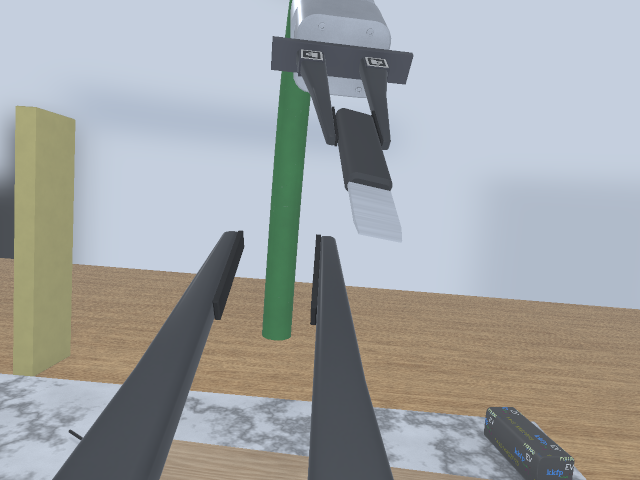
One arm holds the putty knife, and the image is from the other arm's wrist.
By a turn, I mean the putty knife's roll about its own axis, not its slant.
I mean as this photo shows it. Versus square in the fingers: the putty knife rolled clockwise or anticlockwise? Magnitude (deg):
Clockwise, 10°

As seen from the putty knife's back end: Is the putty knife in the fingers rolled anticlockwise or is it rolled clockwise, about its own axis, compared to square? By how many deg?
Anticlockwise, 10°

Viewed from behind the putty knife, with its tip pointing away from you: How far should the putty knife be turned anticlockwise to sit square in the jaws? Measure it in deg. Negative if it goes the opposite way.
-10
